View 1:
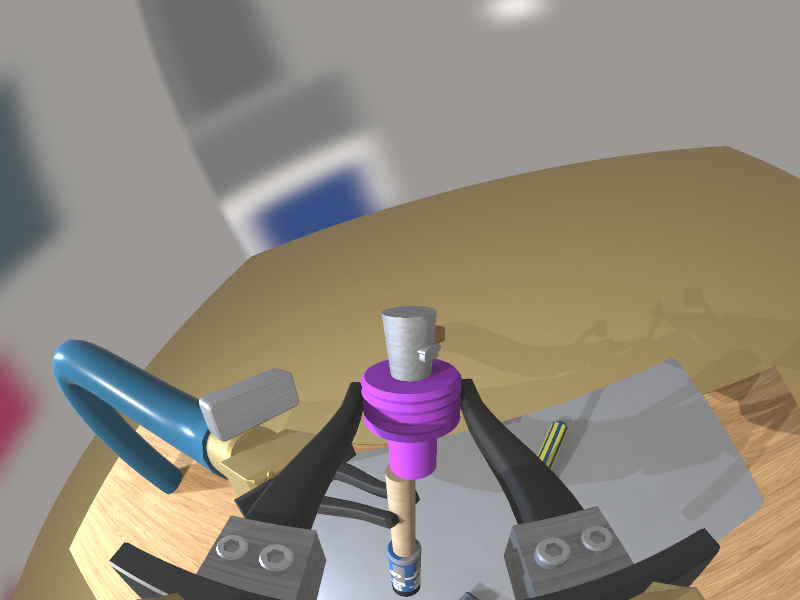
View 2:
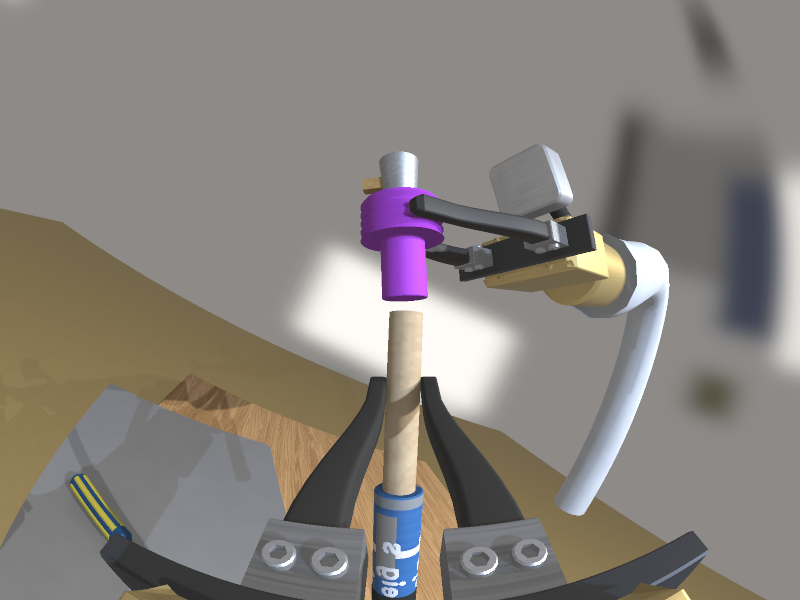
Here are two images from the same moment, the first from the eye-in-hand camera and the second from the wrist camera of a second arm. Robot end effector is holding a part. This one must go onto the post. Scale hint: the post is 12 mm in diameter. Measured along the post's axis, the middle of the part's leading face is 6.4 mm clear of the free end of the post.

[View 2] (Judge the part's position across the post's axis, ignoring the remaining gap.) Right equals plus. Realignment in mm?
0.6 mm

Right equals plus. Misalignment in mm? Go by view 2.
-0.6 mm

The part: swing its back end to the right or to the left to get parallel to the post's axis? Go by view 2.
Right

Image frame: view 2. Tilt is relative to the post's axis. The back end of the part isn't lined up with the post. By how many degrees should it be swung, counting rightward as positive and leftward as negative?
+5°

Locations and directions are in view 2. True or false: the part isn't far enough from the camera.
False

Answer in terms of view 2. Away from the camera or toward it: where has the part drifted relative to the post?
Away from it

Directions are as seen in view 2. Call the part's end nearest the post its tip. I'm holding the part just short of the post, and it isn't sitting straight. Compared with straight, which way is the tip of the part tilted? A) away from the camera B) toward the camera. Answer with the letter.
A

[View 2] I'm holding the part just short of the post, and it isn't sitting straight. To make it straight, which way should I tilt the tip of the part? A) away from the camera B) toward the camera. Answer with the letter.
B
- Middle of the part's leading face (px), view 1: (413, 465)
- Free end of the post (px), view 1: (400, 471)
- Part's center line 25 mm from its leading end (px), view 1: (412, 410)
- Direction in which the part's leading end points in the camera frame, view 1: [0.04, 0.98, 0.18]
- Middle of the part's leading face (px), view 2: (405, 298)
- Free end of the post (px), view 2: (406, 313)
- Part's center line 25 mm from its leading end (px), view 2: (402, 236)
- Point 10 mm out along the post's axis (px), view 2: (407, 286)
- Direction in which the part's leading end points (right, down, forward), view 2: [0.04, 0.99, -0.13]
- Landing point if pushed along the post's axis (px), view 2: (404, 315)
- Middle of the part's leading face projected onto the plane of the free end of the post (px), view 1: (413, 476)

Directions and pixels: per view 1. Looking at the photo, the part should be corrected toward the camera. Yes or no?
No

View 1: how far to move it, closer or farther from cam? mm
farther, 3.0 mm
